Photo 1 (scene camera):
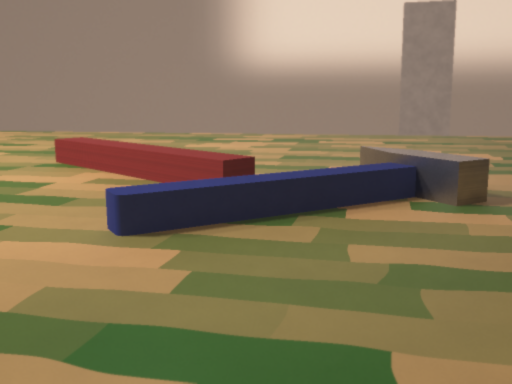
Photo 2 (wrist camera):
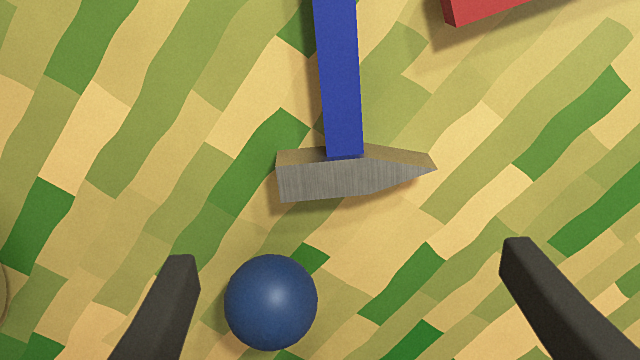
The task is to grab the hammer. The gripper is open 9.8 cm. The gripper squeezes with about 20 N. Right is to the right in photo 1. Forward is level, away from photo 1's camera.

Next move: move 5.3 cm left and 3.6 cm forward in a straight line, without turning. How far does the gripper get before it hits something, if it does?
All the way
